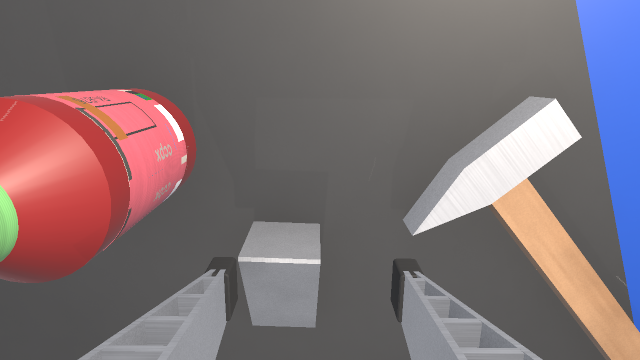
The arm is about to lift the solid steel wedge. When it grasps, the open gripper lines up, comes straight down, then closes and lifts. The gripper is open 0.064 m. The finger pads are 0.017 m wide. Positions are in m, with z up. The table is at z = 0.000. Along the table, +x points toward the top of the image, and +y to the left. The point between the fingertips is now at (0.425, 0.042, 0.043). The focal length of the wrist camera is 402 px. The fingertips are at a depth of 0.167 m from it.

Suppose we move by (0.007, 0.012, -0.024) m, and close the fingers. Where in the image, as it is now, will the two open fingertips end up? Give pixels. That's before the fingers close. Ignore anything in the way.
(220, 241) and (357, 242)

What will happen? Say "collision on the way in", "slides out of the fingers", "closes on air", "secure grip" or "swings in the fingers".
secure grip
